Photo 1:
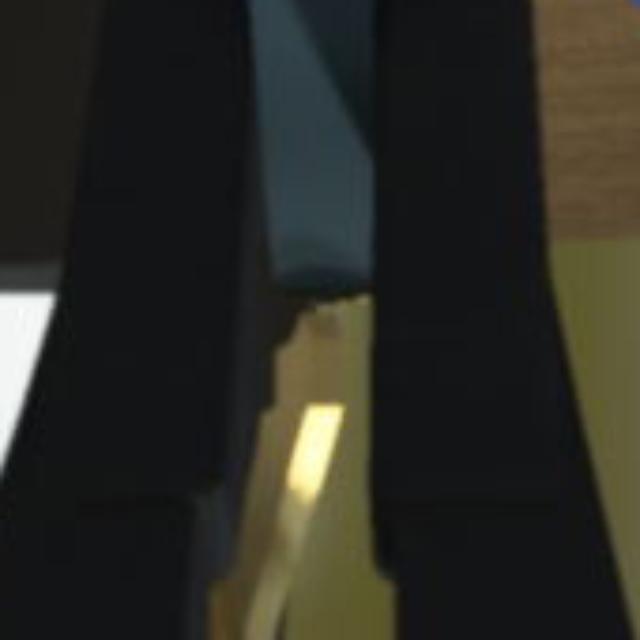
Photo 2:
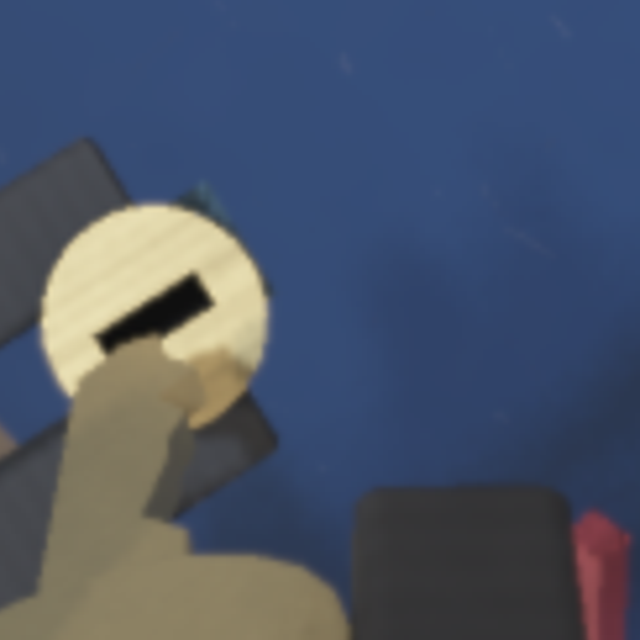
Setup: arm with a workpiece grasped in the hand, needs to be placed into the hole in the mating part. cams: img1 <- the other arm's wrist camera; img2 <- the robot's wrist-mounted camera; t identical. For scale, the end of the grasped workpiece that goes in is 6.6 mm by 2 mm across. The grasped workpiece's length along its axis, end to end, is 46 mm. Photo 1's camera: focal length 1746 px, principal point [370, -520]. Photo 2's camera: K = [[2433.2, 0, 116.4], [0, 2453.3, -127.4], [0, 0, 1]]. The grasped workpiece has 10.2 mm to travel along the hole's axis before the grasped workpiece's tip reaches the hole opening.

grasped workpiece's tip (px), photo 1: [323, 325]
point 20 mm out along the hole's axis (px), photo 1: [342, 404]
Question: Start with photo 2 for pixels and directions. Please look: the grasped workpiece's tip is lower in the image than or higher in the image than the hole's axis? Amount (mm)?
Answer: 1.2 mm lower
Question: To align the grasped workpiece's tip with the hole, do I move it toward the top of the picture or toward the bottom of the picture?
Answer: up
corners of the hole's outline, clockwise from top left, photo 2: [91, 335], [195, 268], [217, 305], [113, 371]
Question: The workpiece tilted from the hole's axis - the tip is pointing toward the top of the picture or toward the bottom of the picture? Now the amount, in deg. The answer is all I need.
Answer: 18° up
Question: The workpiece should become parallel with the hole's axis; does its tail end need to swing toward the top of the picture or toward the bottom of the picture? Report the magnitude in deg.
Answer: 18° up
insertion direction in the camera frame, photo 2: [0.02, 0.11, 0.99]
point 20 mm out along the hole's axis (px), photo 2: [151, 349]
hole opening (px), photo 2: [154, 320]
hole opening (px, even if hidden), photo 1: [331, 204]
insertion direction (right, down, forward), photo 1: [-0.02, -0.85, -0.52]
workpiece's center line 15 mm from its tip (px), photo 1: [272, 503]
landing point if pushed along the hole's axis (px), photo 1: [316, 218]
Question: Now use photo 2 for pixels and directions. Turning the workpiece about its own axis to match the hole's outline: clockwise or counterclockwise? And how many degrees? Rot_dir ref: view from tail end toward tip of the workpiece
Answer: 15° counterclockwise
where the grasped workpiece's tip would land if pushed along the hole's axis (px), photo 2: [148, 341]
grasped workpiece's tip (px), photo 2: [147, 357]
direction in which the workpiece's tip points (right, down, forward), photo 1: [0.22, -0.91, -0.34]
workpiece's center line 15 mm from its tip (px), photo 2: [132, 486]
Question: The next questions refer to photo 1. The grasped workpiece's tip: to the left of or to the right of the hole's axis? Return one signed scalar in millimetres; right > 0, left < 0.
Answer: -0.9
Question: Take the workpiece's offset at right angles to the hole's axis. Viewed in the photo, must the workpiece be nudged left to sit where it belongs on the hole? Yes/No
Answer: No
